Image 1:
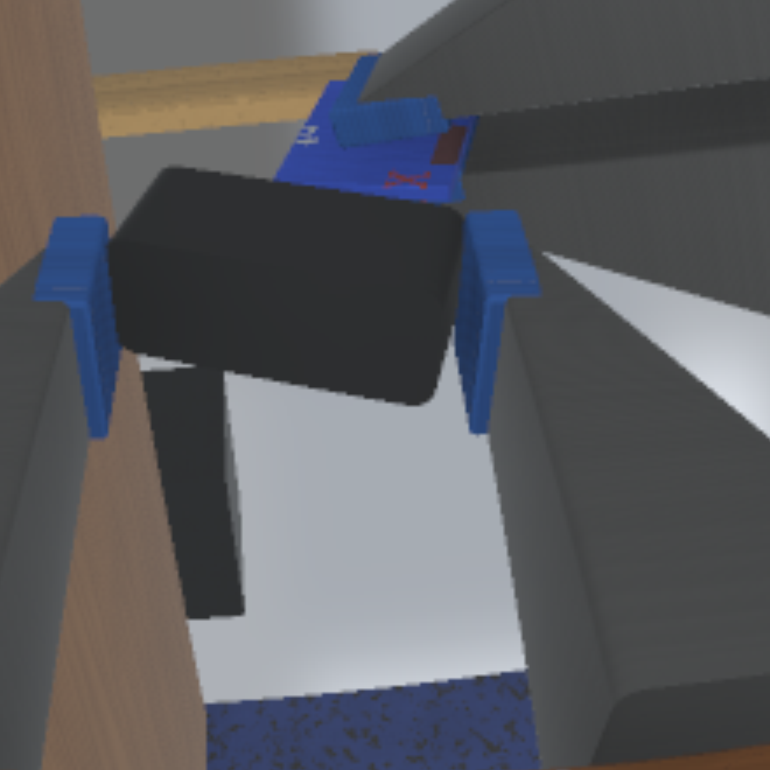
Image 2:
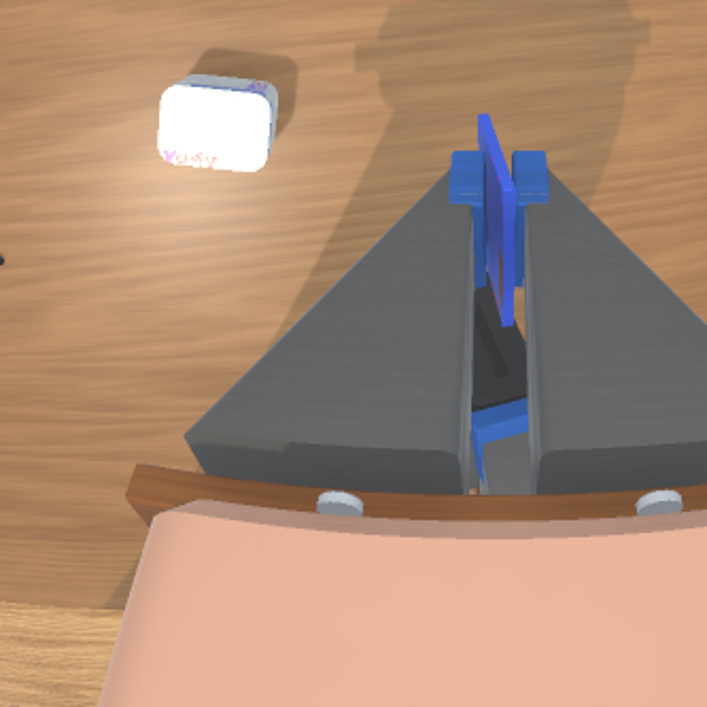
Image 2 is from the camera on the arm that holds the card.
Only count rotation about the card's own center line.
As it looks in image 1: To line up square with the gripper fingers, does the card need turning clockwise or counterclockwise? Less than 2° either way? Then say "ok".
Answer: Counterclockwise
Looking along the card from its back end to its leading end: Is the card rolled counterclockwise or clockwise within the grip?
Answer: Counterclockwise
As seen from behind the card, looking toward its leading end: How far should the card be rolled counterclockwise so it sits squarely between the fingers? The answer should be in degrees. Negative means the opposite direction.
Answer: -11
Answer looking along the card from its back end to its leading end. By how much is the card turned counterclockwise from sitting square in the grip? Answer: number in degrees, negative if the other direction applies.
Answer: +11
